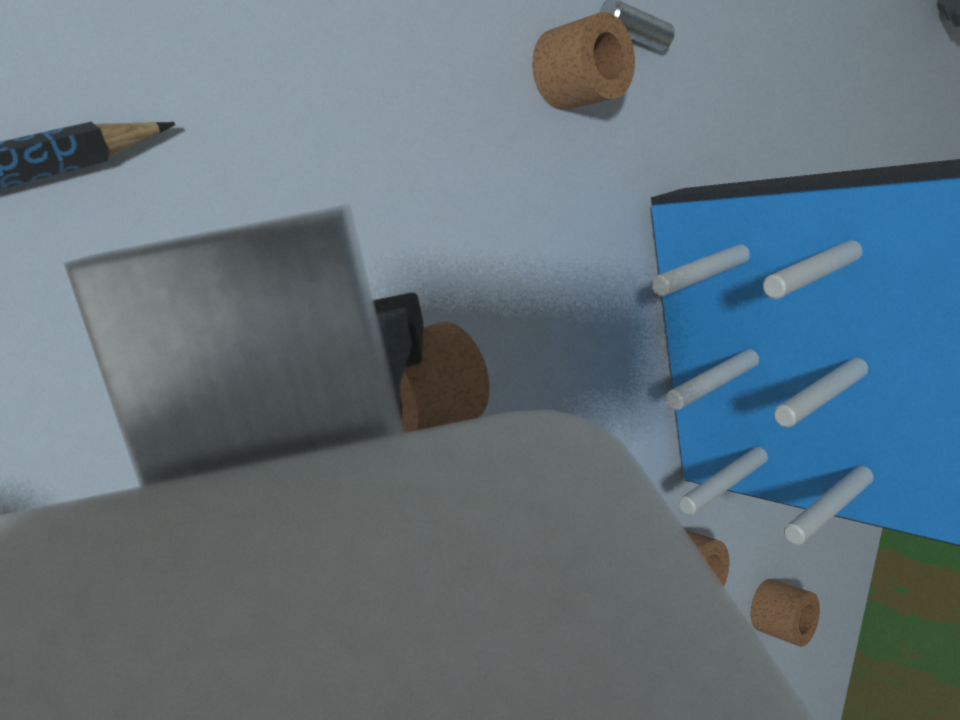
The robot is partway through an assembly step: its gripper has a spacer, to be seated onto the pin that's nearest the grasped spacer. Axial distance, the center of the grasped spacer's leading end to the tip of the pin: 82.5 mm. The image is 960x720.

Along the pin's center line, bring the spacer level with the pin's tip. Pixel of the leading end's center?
[657, 290]
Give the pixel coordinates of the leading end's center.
[455, 371]
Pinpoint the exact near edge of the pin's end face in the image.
[665, 283]
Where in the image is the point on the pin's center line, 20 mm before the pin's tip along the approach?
[618, 302]
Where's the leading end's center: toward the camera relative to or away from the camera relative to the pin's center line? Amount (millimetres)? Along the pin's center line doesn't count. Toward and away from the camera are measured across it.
Away, 1 mm
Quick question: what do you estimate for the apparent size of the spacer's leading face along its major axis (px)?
103 px
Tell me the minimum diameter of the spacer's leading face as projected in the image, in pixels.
59 px
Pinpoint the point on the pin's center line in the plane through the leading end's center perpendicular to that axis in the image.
[457, 366]
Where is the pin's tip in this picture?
[659, 286]
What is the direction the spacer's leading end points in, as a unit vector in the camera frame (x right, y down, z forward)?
[0.75, -0.27, 0.60]
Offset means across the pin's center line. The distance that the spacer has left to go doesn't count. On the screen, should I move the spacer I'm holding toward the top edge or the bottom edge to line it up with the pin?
top
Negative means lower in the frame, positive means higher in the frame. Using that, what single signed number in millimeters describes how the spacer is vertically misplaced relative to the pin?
-1 mm
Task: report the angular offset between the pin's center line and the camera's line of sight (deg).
39°
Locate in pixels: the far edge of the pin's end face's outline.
[653, 288]
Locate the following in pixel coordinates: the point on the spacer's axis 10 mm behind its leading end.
[424, 383]
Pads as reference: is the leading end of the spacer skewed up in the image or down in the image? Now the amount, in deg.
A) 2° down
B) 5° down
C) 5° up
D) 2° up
A
